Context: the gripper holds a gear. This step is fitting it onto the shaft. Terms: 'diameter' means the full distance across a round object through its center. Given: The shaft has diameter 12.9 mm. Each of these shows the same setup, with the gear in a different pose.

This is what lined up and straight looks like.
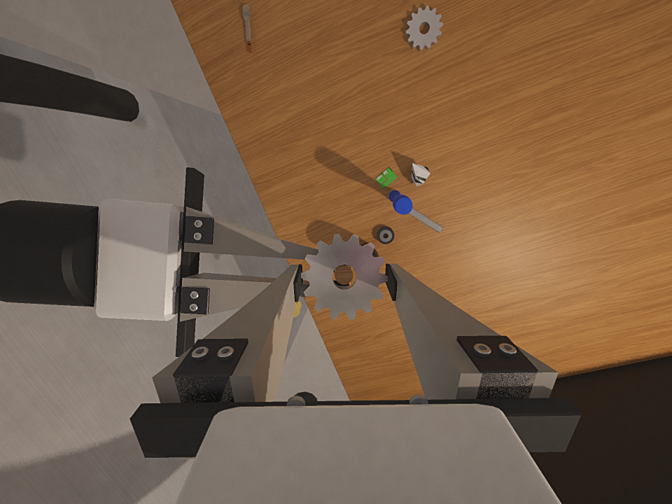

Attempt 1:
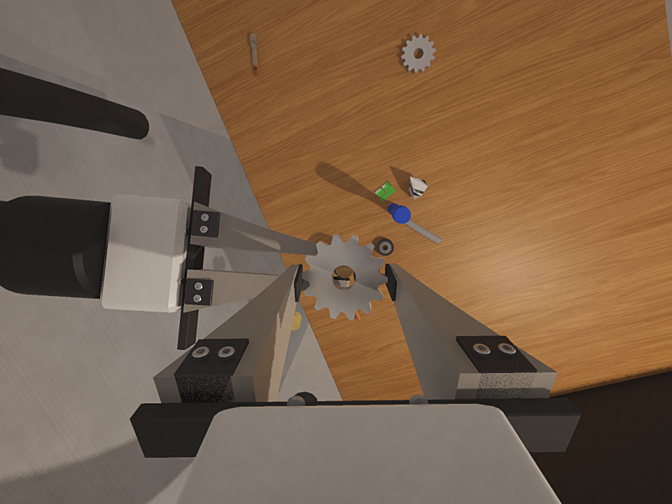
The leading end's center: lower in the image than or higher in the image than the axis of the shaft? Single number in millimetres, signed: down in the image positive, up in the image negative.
+4.5
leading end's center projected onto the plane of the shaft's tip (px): (344, 275)
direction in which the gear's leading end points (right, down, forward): [0.12, -0.09, 0.99]

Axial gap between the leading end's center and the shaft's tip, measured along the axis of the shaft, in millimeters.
Unclear from nearly end-on: about 4 to 25 mm. A look from the side would help.

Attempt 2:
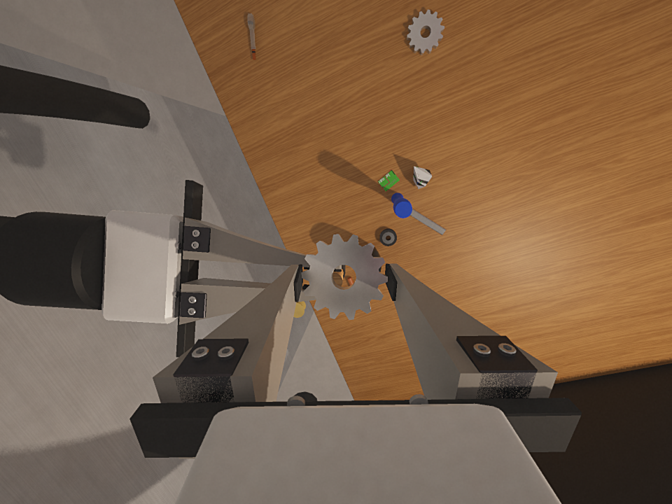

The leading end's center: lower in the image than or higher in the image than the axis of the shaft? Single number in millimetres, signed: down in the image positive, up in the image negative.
-5.5
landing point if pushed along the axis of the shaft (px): (344, 273)
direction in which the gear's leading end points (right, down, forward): [0.08, -0.05, 1.00]

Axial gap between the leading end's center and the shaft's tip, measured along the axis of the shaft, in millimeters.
Unclear from nearly end-on: about 7 to 28 mm. A look from the side would help.

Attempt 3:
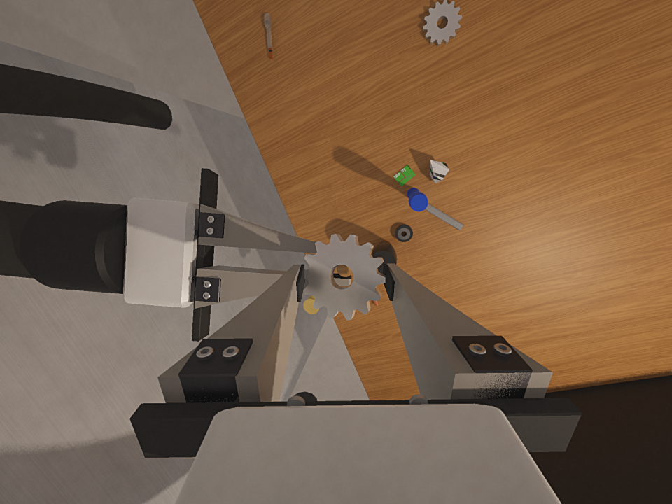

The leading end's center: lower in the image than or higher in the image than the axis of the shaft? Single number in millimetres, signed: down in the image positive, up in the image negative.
+4.4
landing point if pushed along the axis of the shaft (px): (345, 274)
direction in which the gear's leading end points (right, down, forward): [0.25, -0.04, 0.97]

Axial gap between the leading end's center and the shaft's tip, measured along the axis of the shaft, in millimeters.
Unclear from nearly end-on: about 7 to 28 mm. A look from the side would help.

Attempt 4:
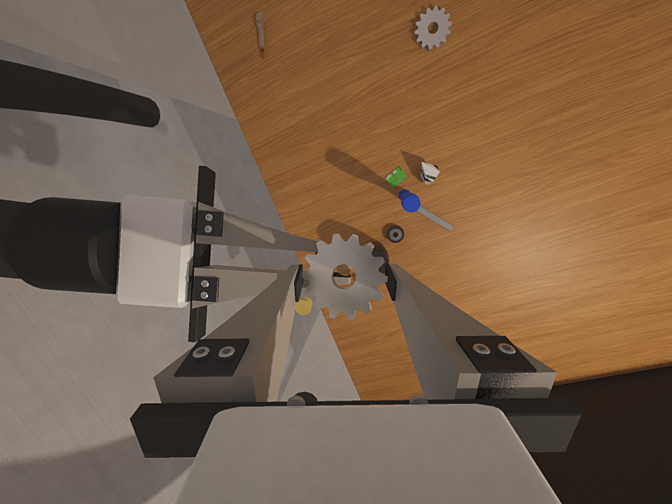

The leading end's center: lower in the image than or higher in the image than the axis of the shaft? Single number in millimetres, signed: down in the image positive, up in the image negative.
+5.4
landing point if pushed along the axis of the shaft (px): (345, 274)
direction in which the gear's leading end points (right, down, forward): [0.13, -0.02, 0.99]

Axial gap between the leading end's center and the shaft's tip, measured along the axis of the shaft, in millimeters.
Unclear from nearly end-on: about 8 to 28 mm. A look from the side would help.

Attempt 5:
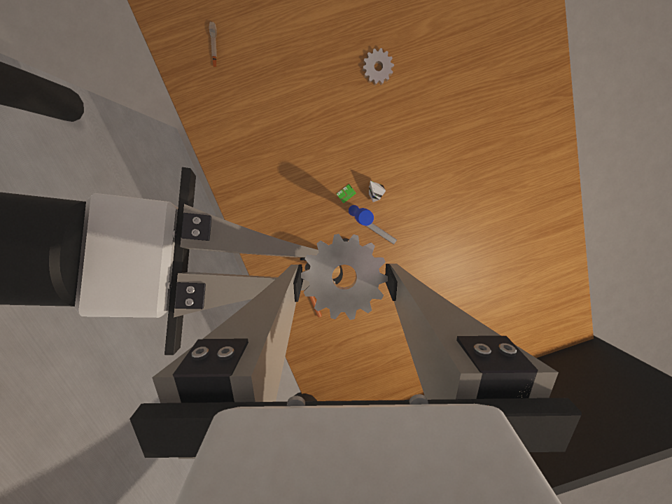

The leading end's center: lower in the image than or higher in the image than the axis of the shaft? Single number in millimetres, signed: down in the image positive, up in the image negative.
+2.9
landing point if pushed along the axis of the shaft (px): (337, 274)
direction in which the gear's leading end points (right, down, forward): [-0.01, -0.04, 1.00]

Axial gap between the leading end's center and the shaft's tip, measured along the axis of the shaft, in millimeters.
Unclear from nearly end-on: about 22 to 44 mm. A look from the side would help.

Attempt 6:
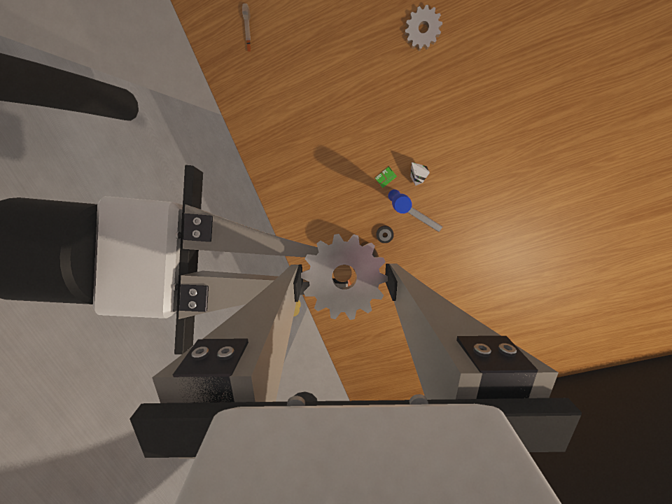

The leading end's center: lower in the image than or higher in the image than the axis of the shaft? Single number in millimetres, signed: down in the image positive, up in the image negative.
+1.6
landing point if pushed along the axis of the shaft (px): (343, 275)
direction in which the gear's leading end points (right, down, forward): [-0.01, -0.04, 1.00]

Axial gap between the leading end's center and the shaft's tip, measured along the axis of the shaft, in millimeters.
Unclear from nearly end-on: about 0 to 20 mm. A look from the side would help.

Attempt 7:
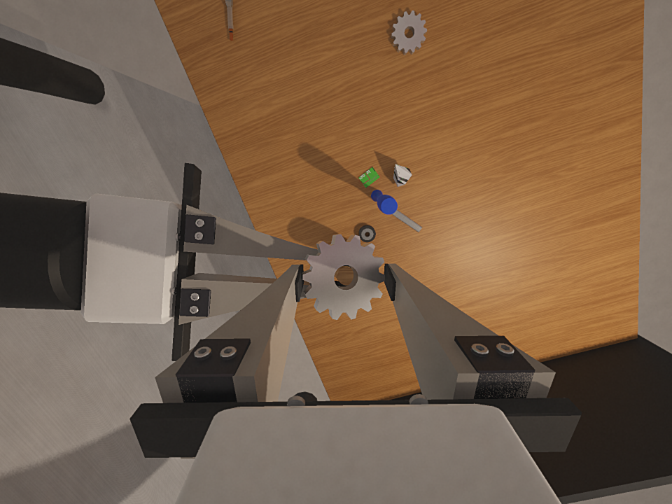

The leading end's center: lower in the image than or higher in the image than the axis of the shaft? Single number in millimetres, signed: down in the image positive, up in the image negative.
-1.0
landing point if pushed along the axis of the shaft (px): (341, 274)
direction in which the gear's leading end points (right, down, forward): [-0.24, -0.08, 0.97]

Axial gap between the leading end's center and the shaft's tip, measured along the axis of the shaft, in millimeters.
Unclear from nearly end-on: about 2 to 22 mm. A look from the side would help.
